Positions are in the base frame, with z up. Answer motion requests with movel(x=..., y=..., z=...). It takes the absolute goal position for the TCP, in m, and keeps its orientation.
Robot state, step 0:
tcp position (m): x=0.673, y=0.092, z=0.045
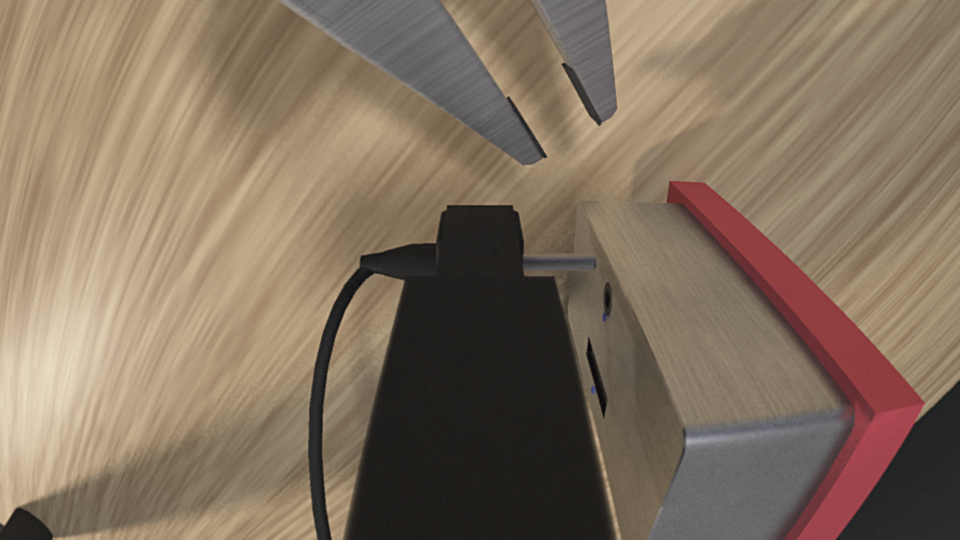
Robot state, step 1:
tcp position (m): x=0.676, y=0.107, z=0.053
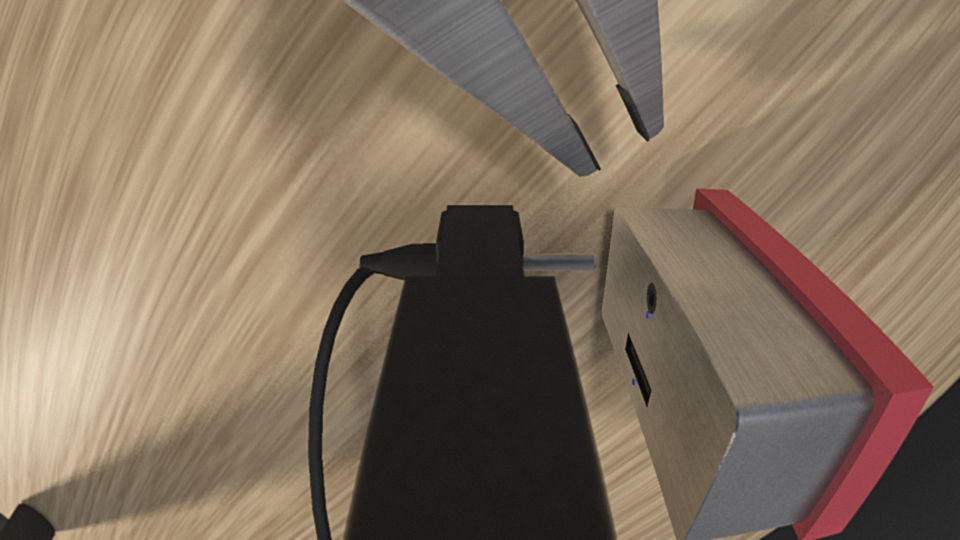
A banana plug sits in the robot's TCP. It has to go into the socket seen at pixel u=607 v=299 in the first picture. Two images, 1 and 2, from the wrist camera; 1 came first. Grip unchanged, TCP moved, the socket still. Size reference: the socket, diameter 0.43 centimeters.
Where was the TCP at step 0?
x=0.673, y=0.092, z=0.045
